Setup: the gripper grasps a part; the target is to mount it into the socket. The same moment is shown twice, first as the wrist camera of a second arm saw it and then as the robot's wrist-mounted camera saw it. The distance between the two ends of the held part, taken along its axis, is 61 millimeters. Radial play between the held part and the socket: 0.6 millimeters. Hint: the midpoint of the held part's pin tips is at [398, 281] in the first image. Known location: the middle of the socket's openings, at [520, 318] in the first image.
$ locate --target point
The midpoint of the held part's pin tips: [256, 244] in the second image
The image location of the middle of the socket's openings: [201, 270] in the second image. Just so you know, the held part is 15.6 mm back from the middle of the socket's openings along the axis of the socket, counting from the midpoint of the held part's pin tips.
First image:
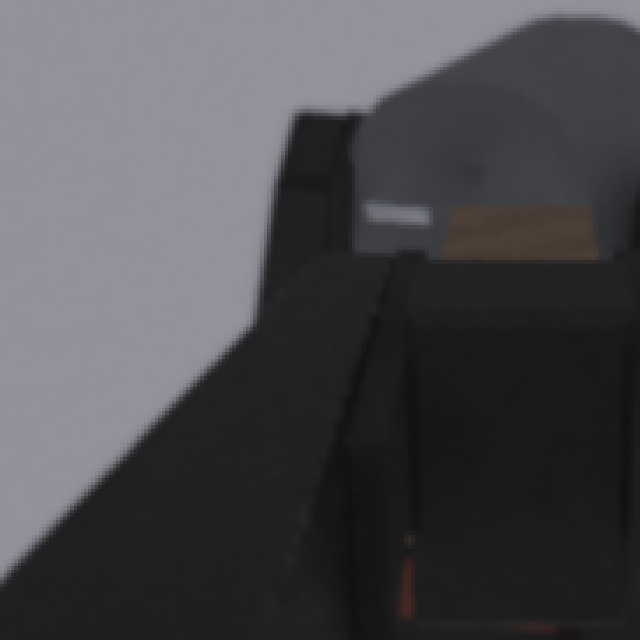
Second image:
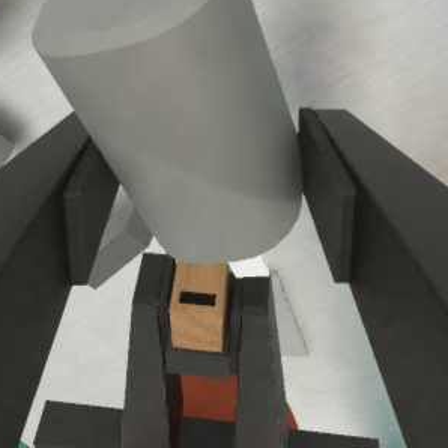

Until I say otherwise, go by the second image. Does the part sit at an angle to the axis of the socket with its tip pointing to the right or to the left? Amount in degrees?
19 degrees right
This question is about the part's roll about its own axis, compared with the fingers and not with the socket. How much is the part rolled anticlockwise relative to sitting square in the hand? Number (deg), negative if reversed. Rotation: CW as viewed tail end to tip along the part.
-9
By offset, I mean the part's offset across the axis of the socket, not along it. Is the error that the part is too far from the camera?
No
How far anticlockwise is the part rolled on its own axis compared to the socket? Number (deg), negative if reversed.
-2
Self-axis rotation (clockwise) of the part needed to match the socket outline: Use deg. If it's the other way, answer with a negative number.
-2
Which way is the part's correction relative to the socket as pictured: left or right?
Left
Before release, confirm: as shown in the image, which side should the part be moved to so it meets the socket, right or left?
Left
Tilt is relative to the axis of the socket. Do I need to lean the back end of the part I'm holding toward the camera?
Yes.
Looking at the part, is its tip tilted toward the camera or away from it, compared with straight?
toward
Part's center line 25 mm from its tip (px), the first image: [491, 205]
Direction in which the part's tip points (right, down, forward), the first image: [-0.32, 0.29, -0.90]
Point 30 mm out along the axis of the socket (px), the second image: [199, 181]
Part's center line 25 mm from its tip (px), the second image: [215, 157]
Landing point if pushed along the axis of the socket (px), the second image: [252, 286]
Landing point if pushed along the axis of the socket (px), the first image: [382, 346]
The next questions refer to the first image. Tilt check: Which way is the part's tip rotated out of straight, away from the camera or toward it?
The tip is rotated 3° away from the camera.
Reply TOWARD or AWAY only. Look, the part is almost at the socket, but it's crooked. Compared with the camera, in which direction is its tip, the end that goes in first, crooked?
AWAY
